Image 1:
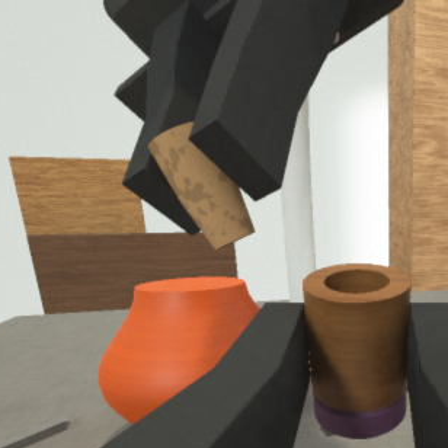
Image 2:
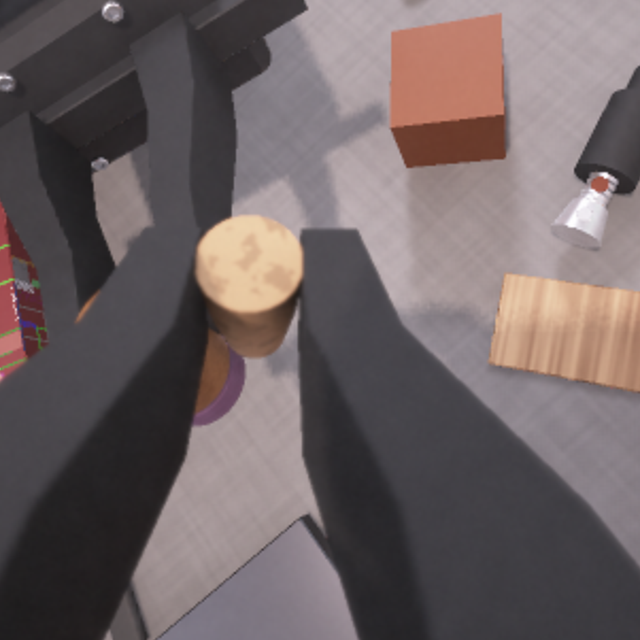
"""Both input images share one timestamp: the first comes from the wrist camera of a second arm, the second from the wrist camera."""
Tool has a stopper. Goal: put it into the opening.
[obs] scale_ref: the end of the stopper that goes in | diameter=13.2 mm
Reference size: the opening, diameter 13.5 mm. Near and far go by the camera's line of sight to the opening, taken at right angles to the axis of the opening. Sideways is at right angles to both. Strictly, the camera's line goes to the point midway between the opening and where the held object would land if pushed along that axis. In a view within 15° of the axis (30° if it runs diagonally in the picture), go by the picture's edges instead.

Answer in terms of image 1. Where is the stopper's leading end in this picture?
[235, 240]

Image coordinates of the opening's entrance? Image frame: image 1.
[356, 280]

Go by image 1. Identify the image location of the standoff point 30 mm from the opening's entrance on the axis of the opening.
[352, 113]

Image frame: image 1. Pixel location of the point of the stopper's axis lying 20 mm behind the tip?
[189, 154]

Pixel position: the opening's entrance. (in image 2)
[116, 329]

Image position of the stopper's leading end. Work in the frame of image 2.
[255, 329]

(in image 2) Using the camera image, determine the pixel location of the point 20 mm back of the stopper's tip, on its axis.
[250, 275]

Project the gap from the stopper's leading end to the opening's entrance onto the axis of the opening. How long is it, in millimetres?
3.7 mm

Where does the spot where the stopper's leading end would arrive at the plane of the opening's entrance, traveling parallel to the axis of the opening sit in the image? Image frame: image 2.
[265, 337]

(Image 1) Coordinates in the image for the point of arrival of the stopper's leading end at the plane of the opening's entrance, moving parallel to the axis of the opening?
[238, 256]

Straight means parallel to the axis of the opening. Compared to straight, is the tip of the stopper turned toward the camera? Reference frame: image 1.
Yes

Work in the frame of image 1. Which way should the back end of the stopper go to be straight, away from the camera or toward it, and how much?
Toward the camera, 15 degrees.

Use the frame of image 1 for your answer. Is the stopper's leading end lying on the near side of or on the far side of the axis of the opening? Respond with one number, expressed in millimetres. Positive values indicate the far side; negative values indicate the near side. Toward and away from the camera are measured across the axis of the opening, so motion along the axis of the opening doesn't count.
+21.6

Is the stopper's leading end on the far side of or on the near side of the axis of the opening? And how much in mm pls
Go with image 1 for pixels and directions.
Far side, 21.6 mm

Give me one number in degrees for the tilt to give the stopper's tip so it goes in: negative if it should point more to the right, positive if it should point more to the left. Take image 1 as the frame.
+21°

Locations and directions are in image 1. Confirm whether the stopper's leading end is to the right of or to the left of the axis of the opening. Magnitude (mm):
Left, 24.9 mm

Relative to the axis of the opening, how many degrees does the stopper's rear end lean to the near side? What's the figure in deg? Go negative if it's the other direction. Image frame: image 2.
+22

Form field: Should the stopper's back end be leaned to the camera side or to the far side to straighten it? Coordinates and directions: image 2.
The back end should be leaned 22° to the far side.
